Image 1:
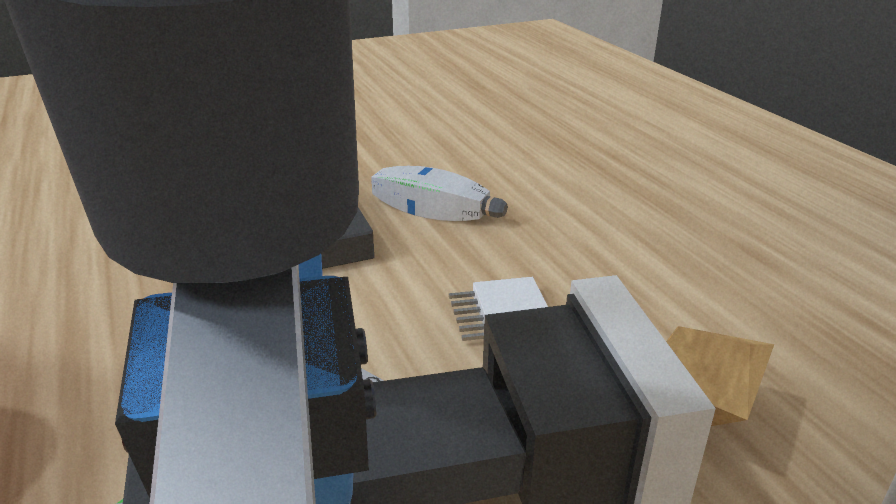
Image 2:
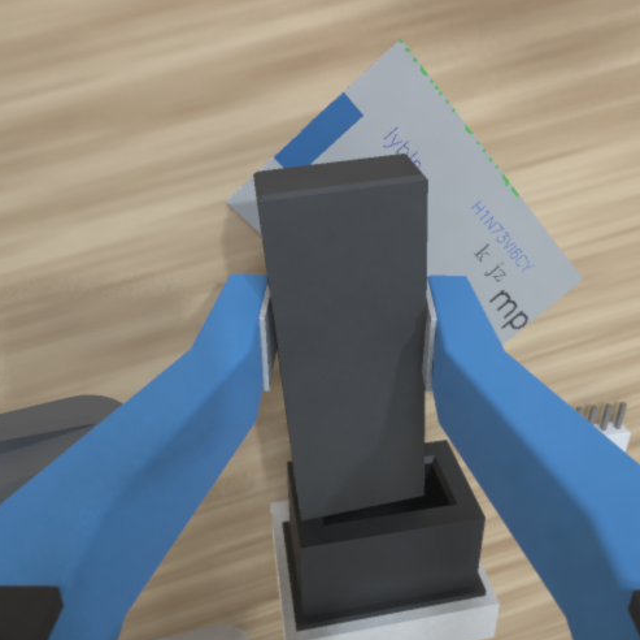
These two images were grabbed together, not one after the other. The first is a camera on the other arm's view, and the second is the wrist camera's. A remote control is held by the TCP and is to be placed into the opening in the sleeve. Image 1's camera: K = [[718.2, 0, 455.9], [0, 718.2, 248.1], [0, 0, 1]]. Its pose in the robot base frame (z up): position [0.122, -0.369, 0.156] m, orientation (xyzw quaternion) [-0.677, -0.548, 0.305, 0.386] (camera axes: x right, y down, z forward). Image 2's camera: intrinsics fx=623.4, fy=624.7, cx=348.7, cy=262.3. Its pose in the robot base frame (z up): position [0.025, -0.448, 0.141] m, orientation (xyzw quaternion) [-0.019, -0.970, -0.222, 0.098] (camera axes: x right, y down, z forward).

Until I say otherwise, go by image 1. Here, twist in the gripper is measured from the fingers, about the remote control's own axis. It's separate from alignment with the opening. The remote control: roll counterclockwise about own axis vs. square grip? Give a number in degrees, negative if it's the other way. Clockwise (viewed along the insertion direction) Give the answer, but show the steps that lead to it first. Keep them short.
Across its leading end, its midline runs from (484, 388) to (523, 470)
Square in the fingers, that would run from (485, 380) to (521, 478)
So it's rolled about 12° counterclockwise
Answer: 12

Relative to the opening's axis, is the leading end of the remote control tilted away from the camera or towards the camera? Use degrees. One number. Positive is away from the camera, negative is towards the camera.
5

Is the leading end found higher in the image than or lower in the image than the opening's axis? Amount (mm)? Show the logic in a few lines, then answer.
Leading end at (502, 426), opening at (504, 410)
Gap along the axis ≈ 2.4 mm
Pushed straight in, it lands at (511, 424)
Its miss has a component of 14.9 px down in the image
Scale that way ≈ 4.08 px/mm
Offset = 14.9 / 4.08 = 3.7 mm
Answer: 3.7 mm lower

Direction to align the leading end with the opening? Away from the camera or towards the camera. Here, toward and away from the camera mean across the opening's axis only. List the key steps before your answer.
Image 1: leading end at (502, 426), opening at (504, 410)
Image 2: leading end at (358, 488), opening at (381, 488)
Let g be the gap along the axis, d the offset away from image 1's camera, and s the offset downward in image 1
s ≈ 3.7 mm
In image 1 it looks 1.1 mm out along the axis: 0.97 g + 0.22 d = 1.1
In image 2 it looks -5.8 mm across the axis (right is positive): 0.48 d - 0.88 s = -5.8
Solving: g = 2.3 mm, d = -5.3 mm
Answer: away

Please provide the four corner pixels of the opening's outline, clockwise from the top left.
(489, 348), (525, 435), (521, 480), (488, 390)

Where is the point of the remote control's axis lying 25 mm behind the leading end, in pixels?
(403, 442)

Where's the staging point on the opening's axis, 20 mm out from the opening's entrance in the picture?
(427, 422)

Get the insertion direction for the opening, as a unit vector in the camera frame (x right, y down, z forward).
[0.98, -0.10, 0.19]

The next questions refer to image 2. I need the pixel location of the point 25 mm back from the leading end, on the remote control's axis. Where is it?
(353, 414)

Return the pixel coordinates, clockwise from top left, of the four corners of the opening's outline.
(314, 476), (431, 459), (450, 501), (323, 521)

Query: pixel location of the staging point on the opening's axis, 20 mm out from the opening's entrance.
(383, 427)

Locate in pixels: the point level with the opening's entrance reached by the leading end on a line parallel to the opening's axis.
(357, 495)

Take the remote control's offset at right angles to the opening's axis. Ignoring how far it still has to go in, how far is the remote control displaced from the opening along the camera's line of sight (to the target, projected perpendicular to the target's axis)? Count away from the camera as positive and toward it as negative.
-2.9 mm

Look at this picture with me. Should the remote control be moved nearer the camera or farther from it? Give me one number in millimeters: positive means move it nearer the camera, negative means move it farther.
-2.9 mm

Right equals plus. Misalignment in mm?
-5.9 mm

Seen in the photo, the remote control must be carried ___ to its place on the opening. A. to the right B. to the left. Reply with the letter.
A
